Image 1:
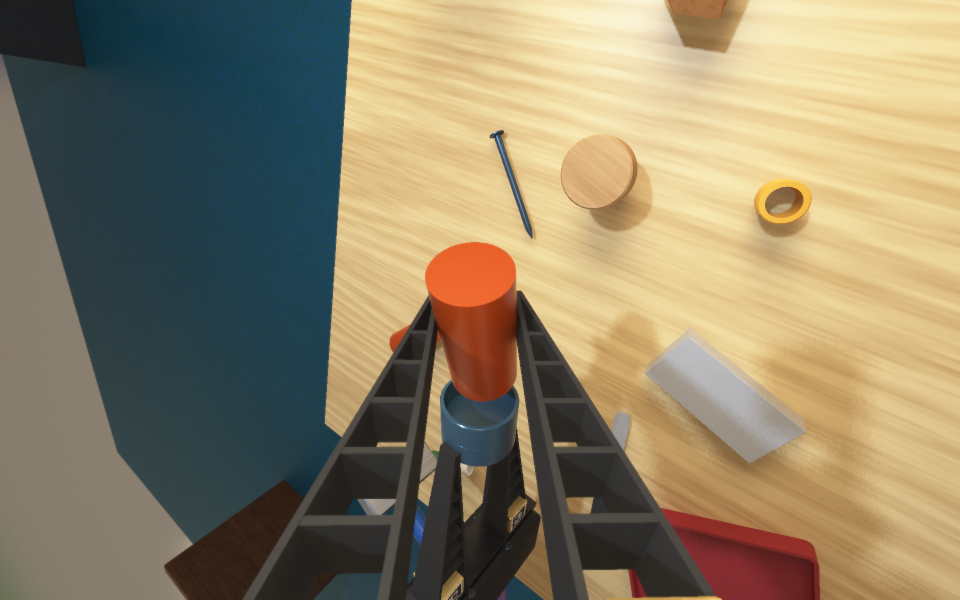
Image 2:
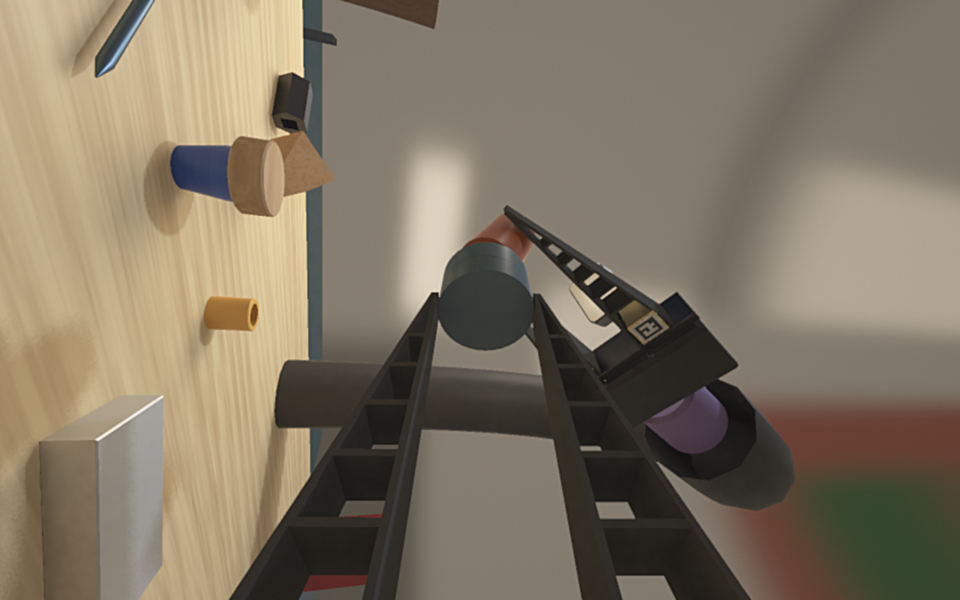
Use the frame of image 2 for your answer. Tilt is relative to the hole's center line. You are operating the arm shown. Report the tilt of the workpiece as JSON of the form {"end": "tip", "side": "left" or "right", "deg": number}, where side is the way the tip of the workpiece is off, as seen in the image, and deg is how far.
{"end": "tip", "side": "left", "deg": 16}
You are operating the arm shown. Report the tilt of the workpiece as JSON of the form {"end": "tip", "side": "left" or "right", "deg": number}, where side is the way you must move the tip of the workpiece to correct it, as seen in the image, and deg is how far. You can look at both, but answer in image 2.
{"end": "tip", "side": "right", "deg": 16}
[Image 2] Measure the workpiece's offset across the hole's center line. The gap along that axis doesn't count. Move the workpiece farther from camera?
No
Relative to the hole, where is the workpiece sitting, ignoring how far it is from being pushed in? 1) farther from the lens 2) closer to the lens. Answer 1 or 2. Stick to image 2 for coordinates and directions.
1
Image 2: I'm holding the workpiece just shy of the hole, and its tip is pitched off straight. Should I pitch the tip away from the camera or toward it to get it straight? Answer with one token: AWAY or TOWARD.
AWAY
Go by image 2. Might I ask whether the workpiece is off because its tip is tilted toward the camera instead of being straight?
Yes
